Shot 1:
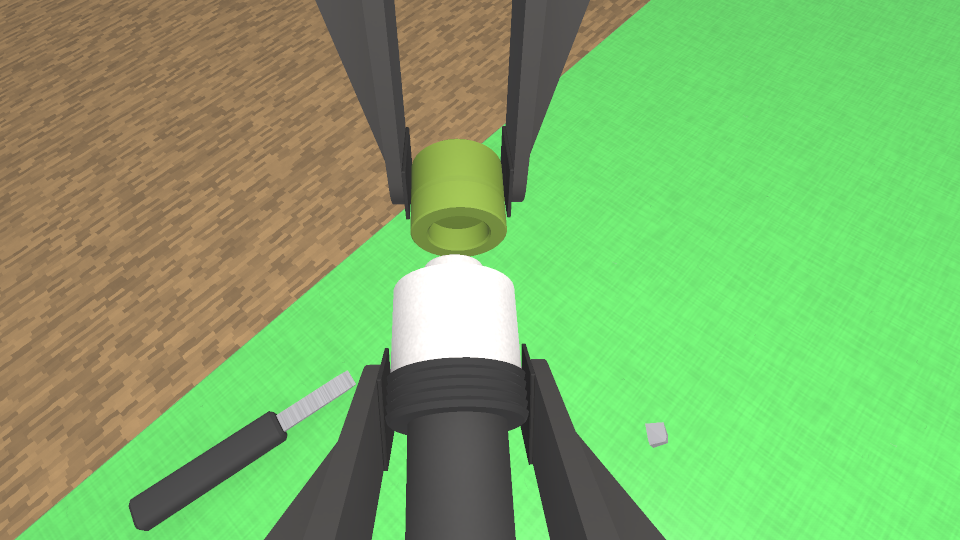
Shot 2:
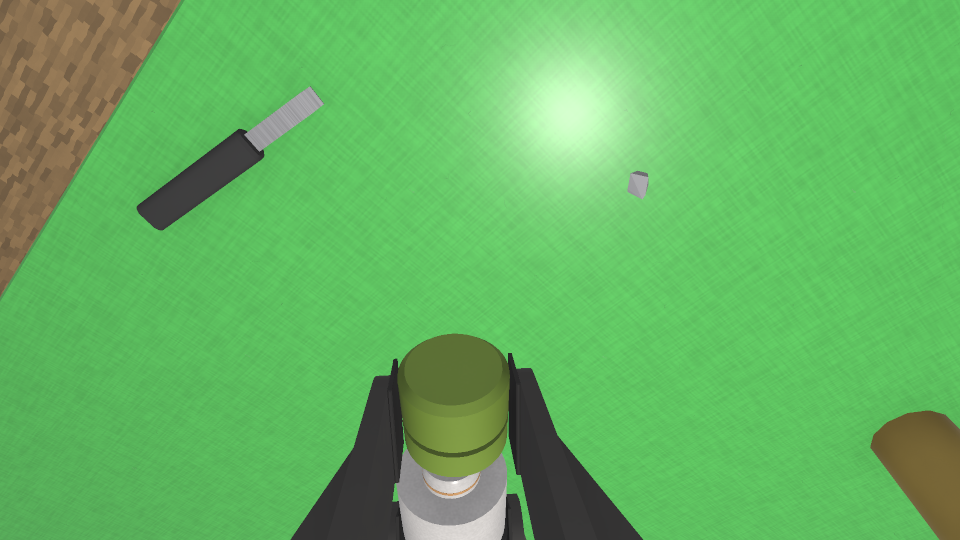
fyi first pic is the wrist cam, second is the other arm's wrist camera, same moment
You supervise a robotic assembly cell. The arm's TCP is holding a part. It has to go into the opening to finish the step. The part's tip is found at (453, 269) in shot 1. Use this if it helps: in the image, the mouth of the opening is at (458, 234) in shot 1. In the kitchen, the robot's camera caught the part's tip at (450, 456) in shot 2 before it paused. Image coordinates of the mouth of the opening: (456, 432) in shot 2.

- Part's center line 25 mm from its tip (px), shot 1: (456, 359)
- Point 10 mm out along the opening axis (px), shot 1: (460, 266)
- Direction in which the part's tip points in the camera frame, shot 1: [-0.04, -0.87, 0.49]
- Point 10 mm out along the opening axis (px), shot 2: (457, 455)
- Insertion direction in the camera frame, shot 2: [0.00, -0.82, -0.57]
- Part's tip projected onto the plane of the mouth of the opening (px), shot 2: (449, 431)
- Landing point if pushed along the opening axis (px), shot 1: (452, 235)
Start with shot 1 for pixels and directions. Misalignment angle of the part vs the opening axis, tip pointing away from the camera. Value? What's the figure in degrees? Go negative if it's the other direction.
0.9
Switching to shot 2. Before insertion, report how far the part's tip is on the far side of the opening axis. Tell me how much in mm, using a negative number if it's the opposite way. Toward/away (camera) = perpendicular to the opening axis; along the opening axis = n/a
0.5
